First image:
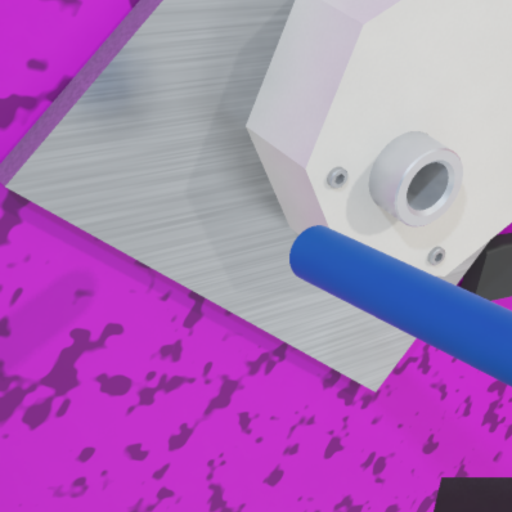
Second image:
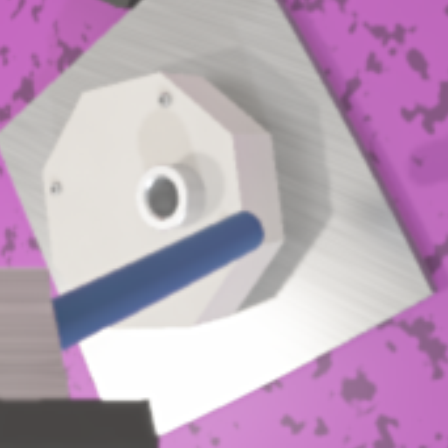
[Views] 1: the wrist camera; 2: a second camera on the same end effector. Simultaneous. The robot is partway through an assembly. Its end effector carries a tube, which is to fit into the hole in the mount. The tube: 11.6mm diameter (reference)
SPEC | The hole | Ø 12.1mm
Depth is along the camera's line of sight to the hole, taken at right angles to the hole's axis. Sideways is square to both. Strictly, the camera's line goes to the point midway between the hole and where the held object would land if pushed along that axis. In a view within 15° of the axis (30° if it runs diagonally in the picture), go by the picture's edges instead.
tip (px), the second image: (246,230)
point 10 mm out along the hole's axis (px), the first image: (459,207)
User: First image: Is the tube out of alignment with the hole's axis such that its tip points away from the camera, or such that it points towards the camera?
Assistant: away
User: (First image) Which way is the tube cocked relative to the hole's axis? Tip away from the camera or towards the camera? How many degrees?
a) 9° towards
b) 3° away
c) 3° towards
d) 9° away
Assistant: d
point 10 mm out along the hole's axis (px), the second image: (140,199)
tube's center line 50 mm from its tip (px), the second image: (127,290)
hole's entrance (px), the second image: (161,197)
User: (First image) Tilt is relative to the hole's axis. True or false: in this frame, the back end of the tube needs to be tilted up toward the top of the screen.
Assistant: False
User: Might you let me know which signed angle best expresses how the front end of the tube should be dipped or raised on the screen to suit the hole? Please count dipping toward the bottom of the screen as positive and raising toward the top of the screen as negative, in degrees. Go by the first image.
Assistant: -8°
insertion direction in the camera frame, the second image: [0.72, -0.02, 0.69]
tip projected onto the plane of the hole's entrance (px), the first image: (295,238)
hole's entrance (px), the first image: (430,188)
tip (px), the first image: (314,252)
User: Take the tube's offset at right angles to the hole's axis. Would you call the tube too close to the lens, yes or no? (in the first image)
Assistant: Yes
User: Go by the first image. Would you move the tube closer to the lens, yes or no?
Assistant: No
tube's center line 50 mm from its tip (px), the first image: (476,331)
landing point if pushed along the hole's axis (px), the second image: (259,228)
